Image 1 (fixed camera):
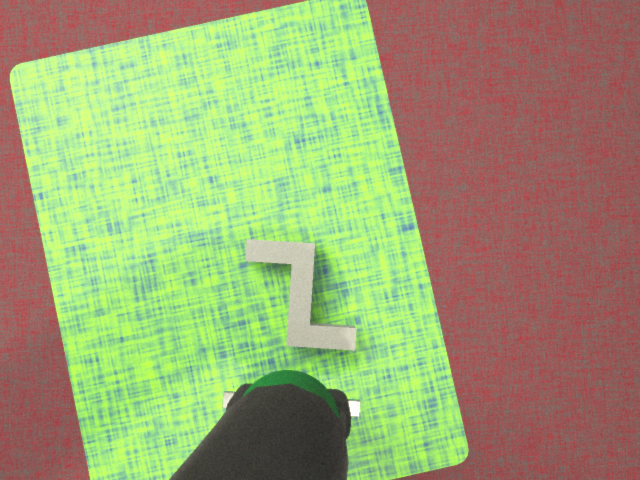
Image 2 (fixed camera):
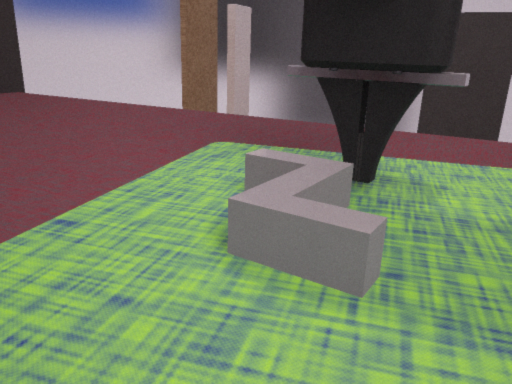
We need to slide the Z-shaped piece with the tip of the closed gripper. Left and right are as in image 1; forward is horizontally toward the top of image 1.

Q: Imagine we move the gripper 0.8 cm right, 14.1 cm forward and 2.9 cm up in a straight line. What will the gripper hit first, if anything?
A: The Z-shaped piece
